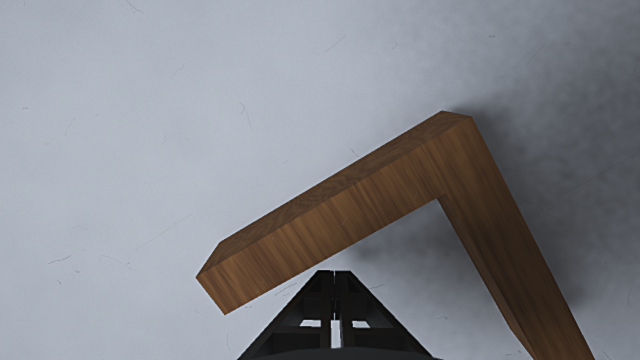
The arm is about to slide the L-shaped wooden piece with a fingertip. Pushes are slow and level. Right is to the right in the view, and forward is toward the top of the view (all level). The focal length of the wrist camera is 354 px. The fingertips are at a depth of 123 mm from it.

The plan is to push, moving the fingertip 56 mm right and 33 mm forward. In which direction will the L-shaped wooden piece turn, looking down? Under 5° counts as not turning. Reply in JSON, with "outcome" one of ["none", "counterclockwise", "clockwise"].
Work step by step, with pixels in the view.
The push goes from (333, 280) to (509, 190).
In the view, it goes mostly right.
The center of mass is at (413, 233). Projected to the push's height, it's at (415, 237).
The push's line passes through the center of mass.
Pushing right, through the center of mass, slides it with almost no turn.
Answer: {"outcome": "none"}
